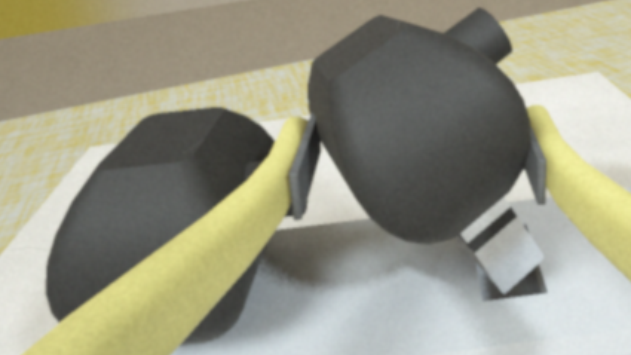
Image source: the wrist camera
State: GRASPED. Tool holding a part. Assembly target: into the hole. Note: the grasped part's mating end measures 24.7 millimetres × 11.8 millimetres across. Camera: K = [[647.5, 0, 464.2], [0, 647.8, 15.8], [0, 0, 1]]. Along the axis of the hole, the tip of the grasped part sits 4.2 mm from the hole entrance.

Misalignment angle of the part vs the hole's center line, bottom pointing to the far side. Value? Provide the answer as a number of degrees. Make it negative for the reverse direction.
3

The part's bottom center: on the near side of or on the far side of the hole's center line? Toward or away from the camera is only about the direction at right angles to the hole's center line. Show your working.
Bottom at (502, 254), hole at (506, 259)
Gap along the axis ≈ 4.2 mm
Pushed straight in, it lands at (503, 269)
Its miss has a component of 10.4 px to the near side
Scale that way ≈ 2.65 px/mm
Offset = 10.4 / 2.65 = 3.9 mm
Answer: near side

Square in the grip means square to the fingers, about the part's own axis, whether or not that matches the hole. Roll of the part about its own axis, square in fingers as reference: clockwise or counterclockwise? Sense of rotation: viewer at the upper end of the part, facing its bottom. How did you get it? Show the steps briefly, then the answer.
Across its bottom, its midline runs from (483, 270) to (520, 238)
Square in the fingers, that would run from (481, 265) to (522, 242)
So it's rolled about 19° counterclockwise
Answer: counterclockwise

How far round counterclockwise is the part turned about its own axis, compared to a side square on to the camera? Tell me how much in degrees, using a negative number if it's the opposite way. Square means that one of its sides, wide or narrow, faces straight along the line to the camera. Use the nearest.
6

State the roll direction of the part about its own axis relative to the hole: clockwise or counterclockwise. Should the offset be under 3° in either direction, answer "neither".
counterclockwise

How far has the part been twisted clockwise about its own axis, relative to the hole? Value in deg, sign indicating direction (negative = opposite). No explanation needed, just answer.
-19

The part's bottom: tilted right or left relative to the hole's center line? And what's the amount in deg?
right, 26°

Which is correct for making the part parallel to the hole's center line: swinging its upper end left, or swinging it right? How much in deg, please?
right, 26°
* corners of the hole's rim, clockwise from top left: (470, 230), (526, 223), (548, 293), (482, 301)
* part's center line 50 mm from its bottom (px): (385, 85)
